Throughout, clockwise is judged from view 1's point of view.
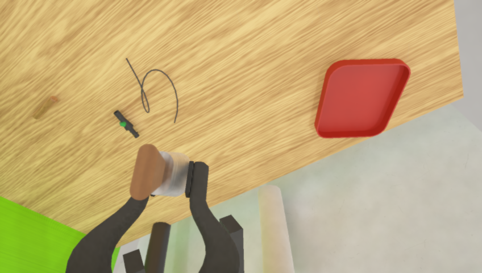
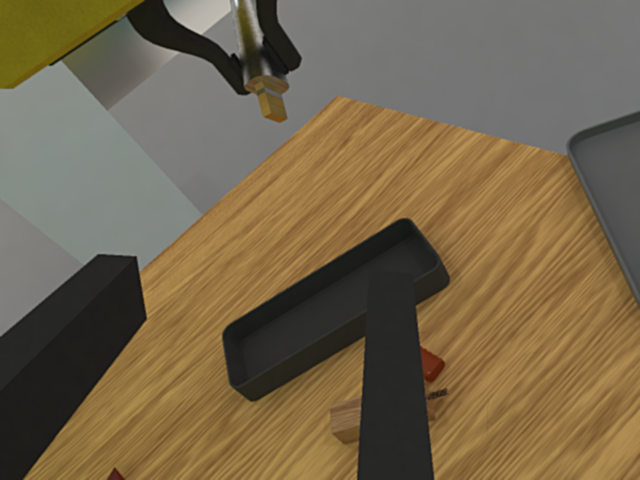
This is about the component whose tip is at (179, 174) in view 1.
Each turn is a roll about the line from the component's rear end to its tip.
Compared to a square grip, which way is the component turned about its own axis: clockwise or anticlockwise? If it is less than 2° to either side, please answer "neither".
clockwise
